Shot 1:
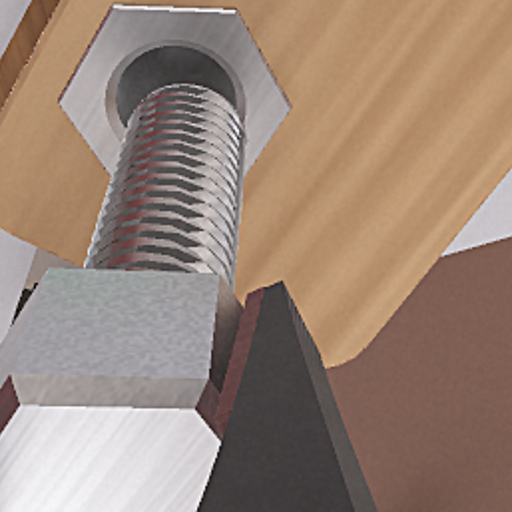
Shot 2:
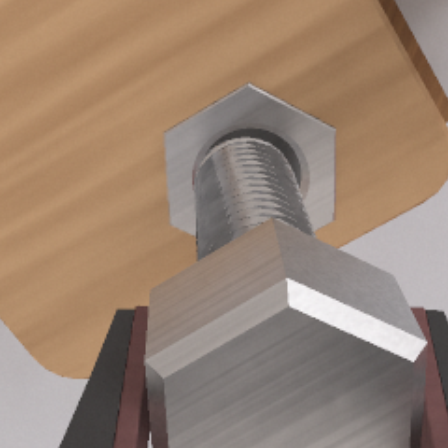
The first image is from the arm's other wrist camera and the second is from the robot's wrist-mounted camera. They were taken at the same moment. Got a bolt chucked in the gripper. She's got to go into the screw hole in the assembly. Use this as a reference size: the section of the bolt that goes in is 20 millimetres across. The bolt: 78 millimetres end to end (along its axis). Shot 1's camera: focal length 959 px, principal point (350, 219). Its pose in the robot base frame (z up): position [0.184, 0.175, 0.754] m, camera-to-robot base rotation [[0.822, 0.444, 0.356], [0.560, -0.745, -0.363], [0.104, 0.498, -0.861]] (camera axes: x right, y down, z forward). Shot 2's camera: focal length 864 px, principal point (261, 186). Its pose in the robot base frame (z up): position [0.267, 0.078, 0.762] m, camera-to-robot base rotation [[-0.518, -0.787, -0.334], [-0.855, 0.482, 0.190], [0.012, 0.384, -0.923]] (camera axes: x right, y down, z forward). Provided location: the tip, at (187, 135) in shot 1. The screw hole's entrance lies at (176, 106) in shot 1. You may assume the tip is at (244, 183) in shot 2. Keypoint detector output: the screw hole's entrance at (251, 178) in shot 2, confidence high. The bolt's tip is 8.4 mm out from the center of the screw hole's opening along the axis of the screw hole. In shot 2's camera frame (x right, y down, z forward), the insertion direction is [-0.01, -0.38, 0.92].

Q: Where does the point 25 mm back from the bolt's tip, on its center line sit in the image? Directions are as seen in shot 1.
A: (172, 216)
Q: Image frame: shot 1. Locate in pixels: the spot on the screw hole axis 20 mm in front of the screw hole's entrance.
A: (169, 157)
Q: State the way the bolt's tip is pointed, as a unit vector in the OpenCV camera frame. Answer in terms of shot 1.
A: [-0.05, -0.55, 0.84]
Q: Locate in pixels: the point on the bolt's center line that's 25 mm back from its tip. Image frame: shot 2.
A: (254, 235)
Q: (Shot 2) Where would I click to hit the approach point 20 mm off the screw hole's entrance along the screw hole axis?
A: (251, 219)
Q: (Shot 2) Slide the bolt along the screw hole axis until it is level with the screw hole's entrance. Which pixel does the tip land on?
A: (244, 167)
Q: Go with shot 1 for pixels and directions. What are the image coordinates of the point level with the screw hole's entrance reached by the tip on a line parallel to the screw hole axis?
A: (189, 114)
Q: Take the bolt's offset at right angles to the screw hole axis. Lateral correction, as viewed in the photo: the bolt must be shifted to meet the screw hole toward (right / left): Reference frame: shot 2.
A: Right
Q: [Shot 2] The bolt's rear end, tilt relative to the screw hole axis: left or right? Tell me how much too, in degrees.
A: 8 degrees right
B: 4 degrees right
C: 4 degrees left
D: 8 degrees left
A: B
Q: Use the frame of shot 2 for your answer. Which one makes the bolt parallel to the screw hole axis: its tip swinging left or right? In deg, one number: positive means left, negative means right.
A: -4
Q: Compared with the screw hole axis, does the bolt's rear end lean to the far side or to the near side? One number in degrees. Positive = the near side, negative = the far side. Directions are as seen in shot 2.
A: +2
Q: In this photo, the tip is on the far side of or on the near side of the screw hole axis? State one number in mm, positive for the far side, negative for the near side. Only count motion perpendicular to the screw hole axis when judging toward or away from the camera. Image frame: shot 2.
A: -2.4
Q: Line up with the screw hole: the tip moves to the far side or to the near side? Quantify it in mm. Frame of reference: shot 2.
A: 2.4 mm to the far side
